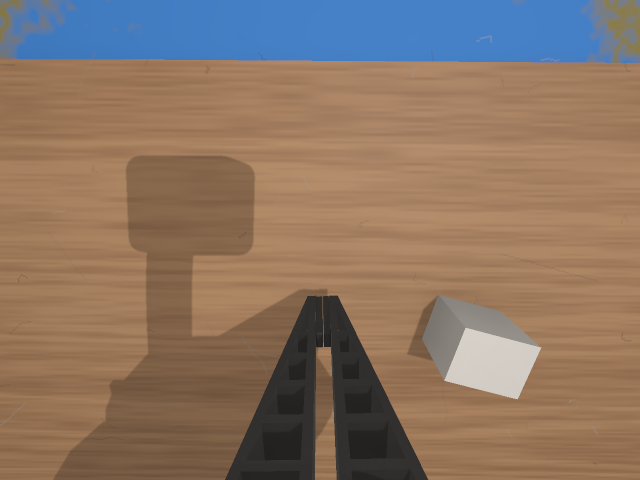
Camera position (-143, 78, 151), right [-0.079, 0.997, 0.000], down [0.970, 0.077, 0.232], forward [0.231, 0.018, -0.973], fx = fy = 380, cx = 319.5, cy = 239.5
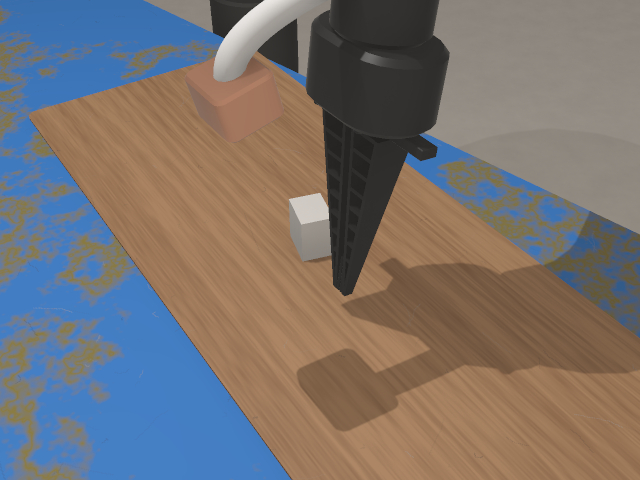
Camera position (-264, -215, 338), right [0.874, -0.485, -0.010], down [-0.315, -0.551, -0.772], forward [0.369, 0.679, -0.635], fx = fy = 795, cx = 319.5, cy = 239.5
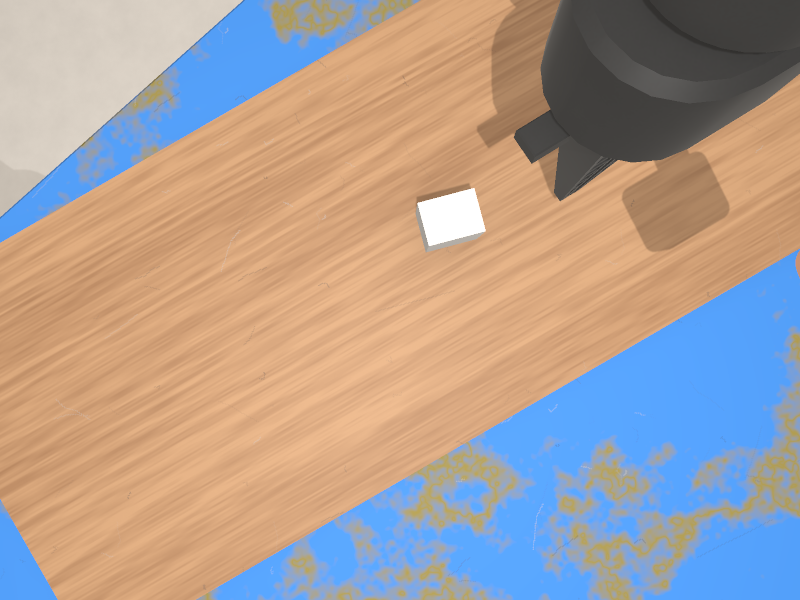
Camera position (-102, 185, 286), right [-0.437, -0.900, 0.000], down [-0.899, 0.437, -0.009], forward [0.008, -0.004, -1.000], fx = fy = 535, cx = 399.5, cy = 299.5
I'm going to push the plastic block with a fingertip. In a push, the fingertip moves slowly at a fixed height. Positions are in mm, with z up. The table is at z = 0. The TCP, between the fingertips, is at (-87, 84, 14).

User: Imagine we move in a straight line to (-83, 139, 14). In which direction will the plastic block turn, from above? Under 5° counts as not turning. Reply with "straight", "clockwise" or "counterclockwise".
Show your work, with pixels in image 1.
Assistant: The push goes from (322, 302) to (464, 320).
In image 1, it goes mostly right.
The center of mass is at (475, 342).
The push's line passes above the center of mass.
Pushing right, above the center of mass, turns it clockwise.
Answer: clockwise
